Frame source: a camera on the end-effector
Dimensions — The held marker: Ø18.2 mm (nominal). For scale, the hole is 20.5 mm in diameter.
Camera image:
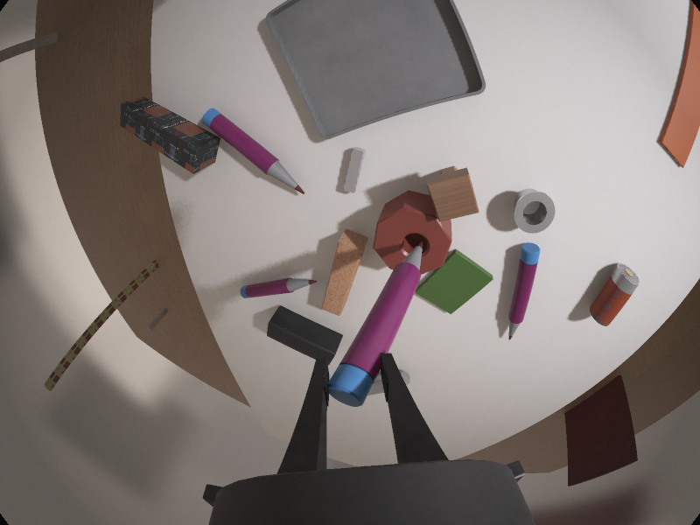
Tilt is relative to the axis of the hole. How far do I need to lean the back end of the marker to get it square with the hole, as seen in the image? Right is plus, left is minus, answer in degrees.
9.2°
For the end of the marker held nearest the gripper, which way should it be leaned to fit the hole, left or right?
right
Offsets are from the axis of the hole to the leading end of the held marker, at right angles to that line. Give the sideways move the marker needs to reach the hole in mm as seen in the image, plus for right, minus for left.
-5 mm
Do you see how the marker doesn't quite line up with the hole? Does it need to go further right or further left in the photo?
It needs to go further left.
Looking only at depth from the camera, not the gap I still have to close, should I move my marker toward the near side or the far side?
Toward the far side.
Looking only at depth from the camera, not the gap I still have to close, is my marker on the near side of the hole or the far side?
It's on the near side.
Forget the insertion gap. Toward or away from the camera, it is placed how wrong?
Too much toward the camera
